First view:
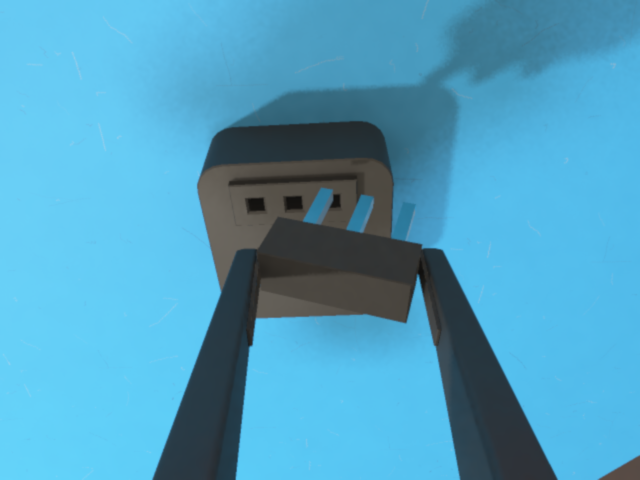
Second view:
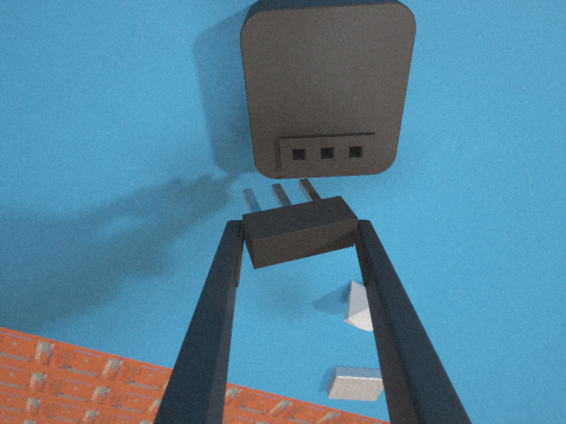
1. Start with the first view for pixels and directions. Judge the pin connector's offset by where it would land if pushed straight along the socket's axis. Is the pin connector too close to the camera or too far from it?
Too close
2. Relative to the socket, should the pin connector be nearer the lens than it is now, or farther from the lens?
Farther
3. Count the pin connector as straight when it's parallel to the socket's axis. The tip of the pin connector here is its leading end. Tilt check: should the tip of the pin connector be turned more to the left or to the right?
left
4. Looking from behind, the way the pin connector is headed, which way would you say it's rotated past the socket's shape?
Clockwise.
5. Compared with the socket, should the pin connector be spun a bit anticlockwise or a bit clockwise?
anticlockwise
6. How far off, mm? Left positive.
-21.8 mm
